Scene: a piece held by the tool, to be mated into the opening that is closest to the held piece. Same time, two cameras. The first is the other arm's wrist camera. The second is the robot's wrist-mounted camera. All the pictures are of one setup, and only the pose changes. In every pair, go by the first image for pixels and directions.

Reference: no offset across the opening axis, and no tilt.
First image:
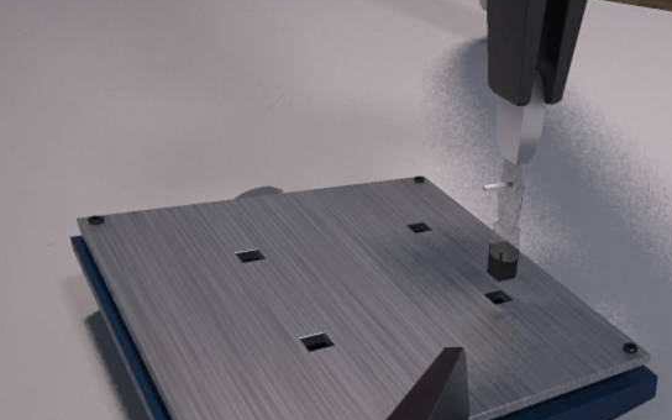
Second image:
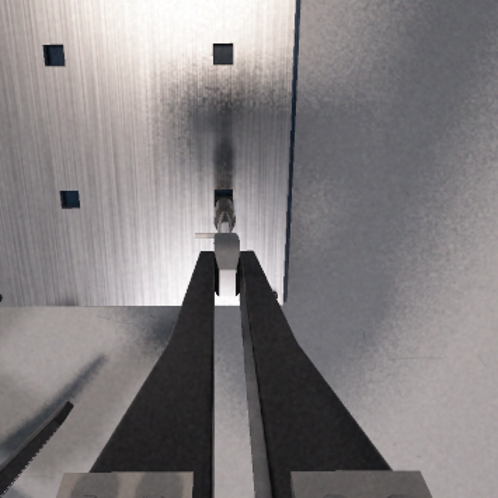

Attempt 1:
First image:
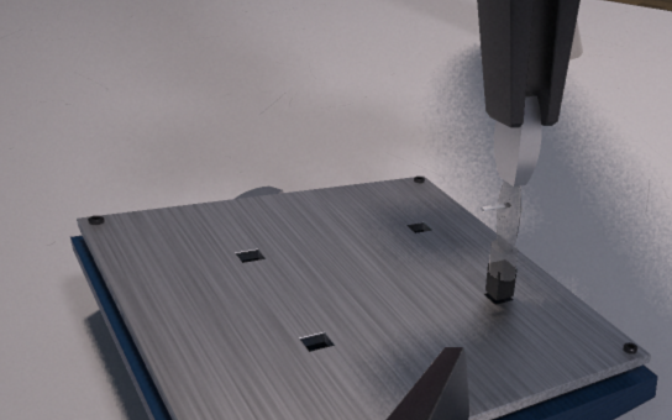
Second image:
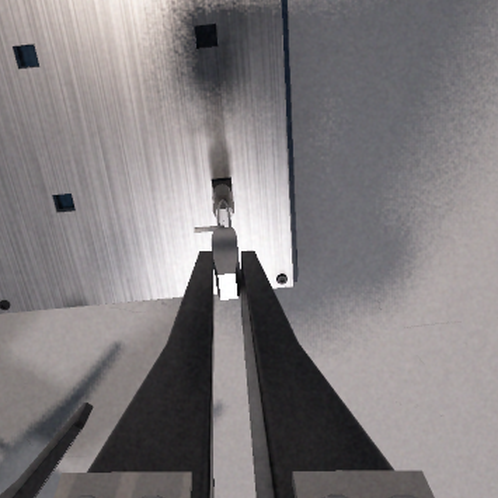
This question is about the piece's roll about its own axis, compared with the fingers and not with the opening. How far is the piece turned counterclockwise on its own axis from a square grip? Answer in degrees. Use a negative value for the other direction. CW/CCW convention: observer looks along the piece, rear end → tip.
6
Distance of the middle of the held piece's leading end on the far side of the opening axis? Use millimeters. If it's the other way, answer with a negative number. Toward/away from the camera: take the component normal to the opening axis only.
0
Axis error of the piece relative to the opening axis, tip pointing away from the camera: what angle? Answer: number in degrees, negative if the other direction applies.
0
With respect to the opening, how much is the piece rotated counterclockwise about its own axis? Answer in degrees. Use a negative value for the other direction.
0
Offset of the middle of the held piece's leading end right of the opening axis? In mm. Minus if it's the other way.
0
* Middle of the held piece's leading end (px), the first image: [499, 293]
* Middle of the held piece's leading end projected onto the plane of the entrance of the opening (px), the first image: [498, 297]
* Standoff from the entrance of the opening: 2 mm
